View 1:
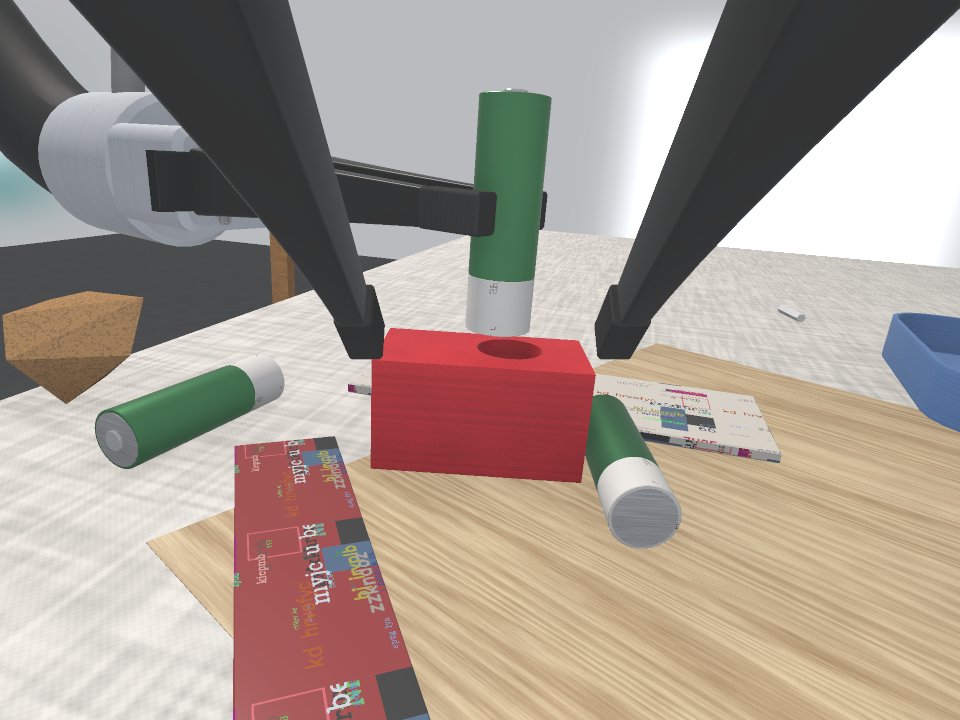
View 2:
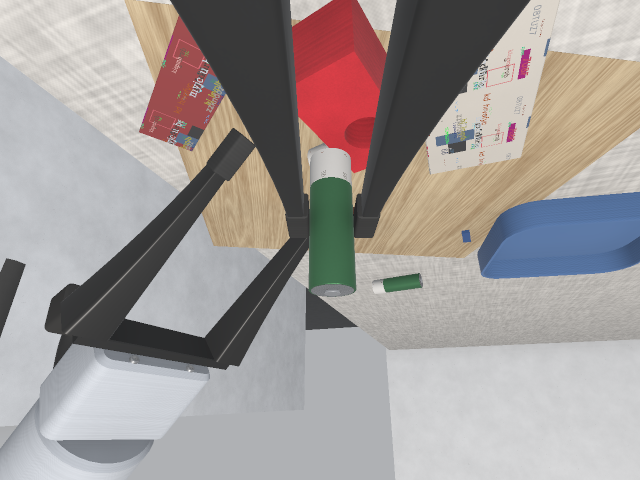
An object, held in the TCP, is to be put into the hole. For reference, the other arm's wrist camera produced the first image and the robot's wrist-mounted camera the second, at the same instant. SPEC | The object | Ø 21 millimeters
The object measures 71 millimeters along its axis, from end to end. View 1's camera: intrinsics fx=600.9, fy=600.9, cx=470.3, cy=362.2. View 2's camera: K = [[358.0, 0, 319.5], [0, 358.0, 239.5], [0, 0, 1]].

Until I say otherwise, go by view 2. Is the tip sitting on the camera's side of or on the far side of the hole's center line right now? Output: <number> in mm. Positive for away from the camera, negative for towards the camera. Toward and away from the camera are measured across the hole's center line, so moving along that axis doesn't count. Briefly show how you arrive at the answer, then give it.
View 2: tip at [330, 160], hole at [367, 133]
View 1: tip at [497, 328], hole at [509, 348]
Let g be the gap along the axis, d the offset away from view 2's camera, and s the offset to the right in view 2
s ≈ -19.6 mm
In view 2 it looks 11.1 mm out along the axis: 0.76 g + 0.65 d + 0.04 s = 11.1
In view 1 it looks 6.3 mm out along the axis: 0.96 g - 0.12 d + 0.27 s = 6.3
Solving: g = 12.5 mm, d = 3.6 mm
Answer: 3.6

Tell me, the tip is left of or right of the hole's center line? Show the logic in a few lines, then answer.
Tip at [330, 160], hole at [367, 133]
Gap along the axis ≈ 12.5 mm
Pushed straight in, it lands at [330, 141]
Its miss has a component of 37.4 px left
Scale that way ≈ 1.91 px/mm
Offset = 37.4 / 1.91 = 19.6 mm
Answer: Left

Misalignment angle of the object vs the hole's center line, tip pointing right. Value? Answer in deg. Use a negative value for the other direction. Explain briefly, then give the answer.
Tip at [330, 160]
50 mm back along its center line: [331, 249]
If it were straight, that would be at [331, 249]
The difference has a component of 0.0 px right
At about 2.16 px/mm, that's 0.0 / 2.16 = 0.0 mm
Its rear end leans asin(0.0 / 50) = 0° that way
Answer: 0

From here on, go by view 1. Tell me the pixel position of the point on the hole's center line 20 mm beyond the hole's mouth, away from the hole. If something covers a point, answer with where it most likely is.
[514, 294]

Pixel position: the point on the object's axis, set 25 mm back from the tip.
[503, 251]

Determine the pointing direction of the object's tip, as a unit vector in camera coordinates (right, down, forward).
[-0.06, 0.95, 0.32]

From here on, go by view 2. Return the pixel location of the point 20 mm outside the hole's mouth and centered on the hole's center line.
[369, 165]

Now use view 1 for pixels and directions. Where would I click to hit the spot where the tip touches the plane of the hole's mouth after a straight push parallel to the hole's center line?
[494, 364]
